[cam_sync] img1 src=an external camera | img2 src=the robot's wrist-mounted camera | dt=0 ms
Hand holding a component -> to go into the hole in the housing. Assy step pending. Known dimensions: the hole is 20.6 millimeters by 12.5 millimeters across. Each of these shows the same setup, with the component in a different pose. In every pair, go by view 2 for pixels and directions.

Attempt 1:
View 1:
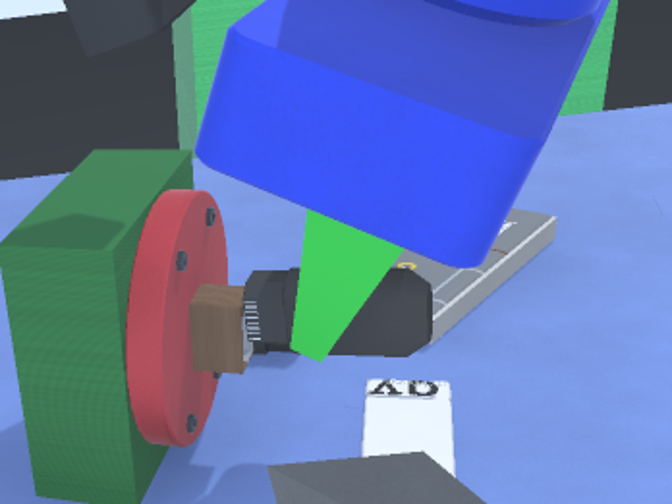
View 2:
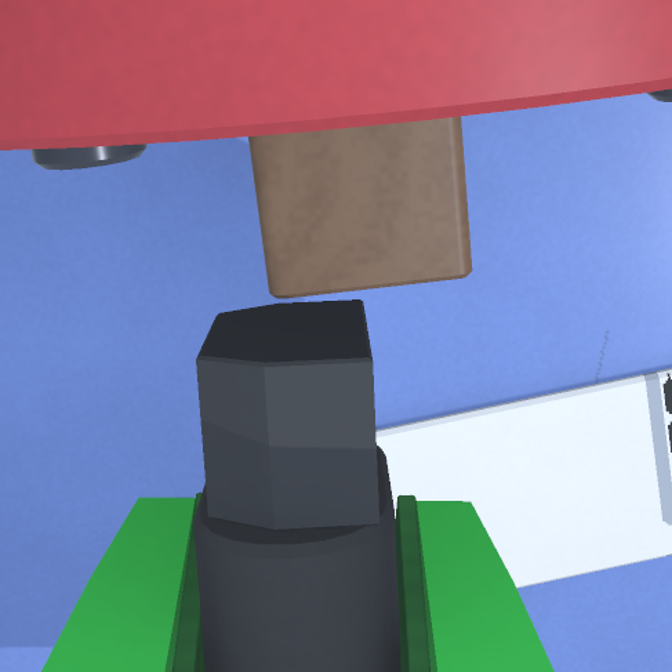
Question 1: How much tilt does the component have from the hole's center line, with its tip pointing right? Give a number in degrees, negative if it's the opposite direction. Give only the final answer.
4
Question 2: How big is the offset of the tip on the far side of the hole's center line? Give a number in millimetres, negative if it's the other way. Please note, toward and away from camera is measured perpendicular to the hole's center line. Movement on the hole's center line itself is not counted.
-10.3
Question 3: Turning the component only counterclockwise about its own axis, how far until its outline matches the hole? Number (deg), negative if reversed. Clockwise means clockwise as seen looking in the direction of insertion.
-1
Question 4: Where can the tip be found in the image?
(287, 328)

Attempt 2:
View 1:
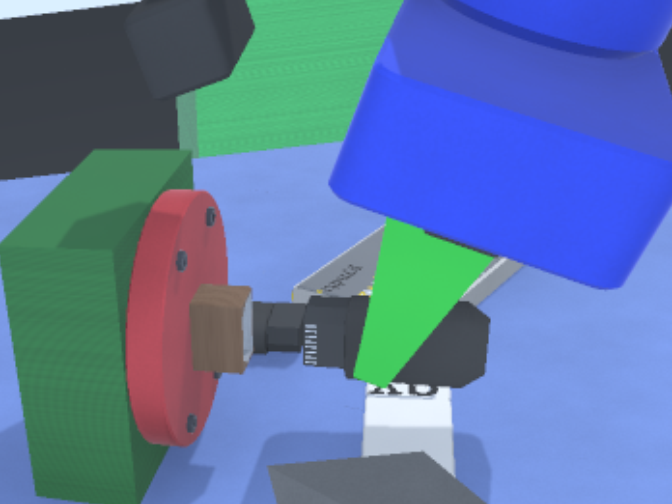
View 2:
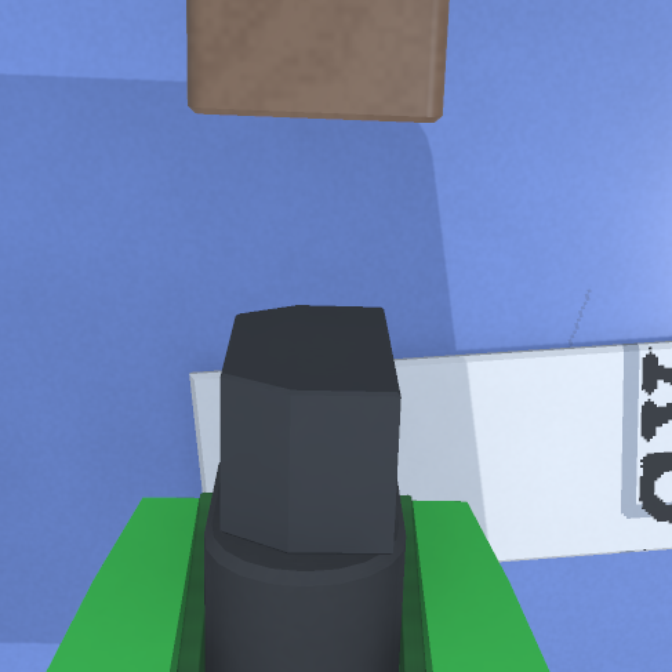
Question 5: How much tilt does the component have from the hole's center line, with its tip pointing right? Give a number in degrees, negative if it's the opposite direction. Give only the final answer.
0
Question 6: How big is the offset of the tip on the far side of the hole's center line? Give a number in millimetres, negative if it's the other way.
0.0
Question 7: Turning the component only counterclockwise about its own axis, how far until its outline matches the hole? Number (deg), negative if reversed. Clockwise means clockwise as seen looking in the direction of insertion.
0
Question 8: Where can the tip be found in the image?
(310, 342)

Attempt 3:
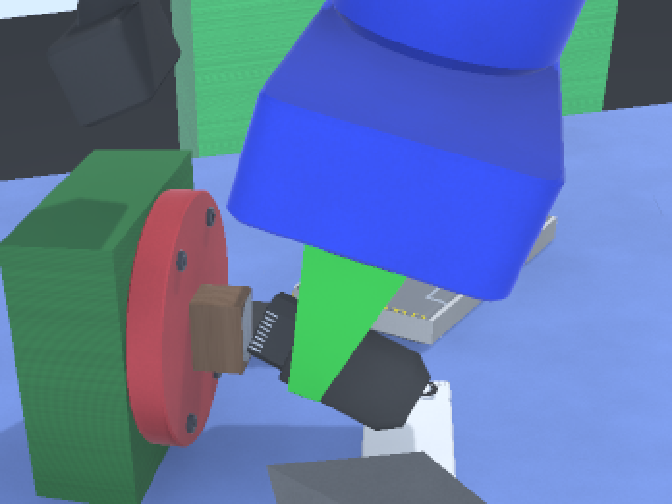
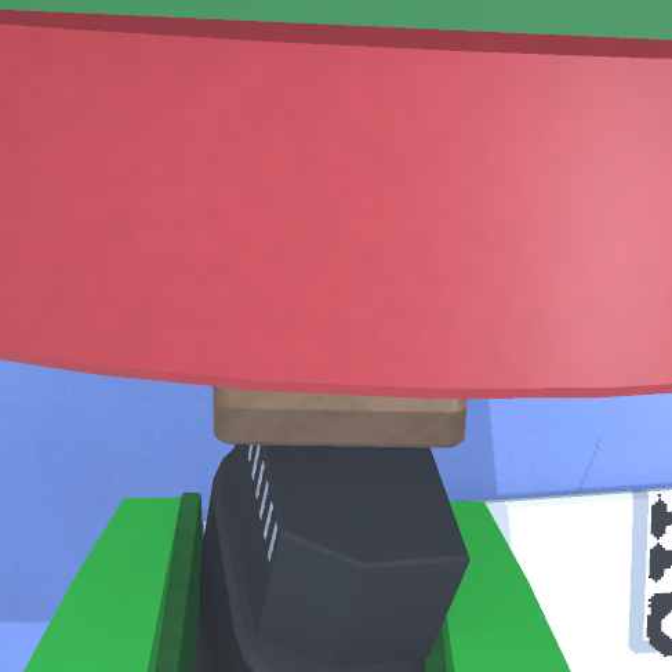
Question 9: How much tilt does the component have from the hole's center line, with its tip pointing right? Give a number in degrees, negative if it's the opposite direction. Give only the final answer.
9
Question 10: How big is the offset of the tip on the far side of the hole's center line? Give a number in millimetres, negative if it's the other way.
-2.2
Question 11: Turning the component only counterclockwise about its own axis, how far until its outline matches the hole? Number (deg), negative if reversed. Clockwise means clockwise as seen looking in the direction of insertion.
14
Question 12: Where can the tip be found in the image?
(348, 445)

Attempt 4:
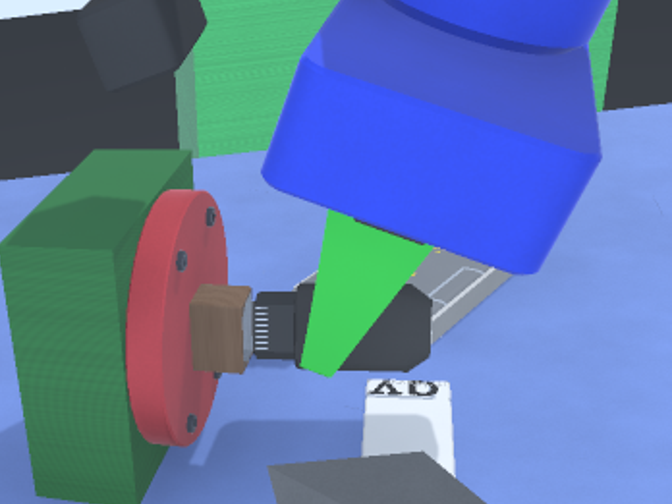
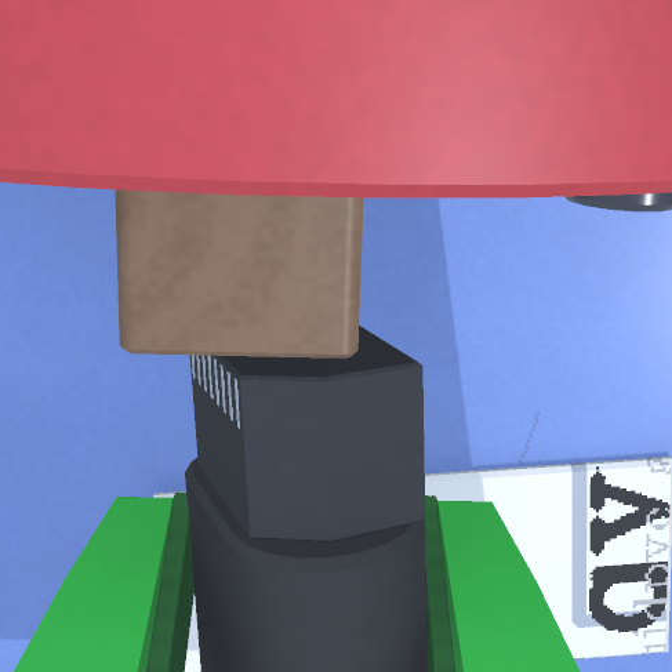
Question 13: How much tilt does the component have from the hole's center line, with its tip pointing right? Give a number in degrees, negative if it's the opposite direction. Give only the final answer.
-4
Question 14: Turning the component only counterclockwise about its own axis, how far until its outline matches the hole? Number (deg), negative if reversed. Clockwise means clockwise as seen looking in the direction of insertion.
21
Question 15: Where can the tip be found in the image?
(290, 337)
